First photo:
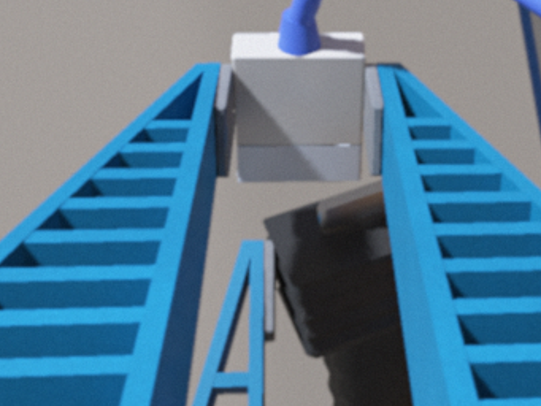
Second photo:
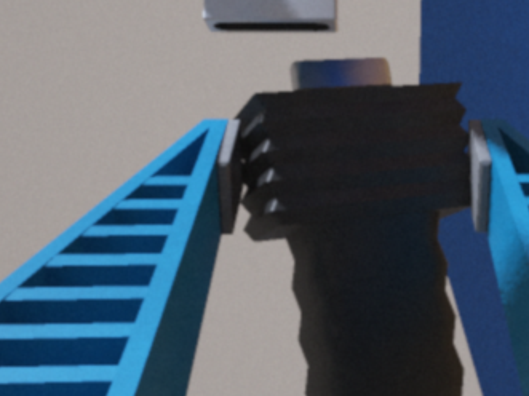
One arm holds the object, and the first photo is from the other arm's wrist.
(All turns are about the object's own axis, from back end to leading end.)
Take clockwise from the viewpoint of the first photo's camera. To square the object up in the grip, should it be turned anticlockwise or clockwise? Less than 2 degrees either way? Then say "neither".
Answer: clockwise
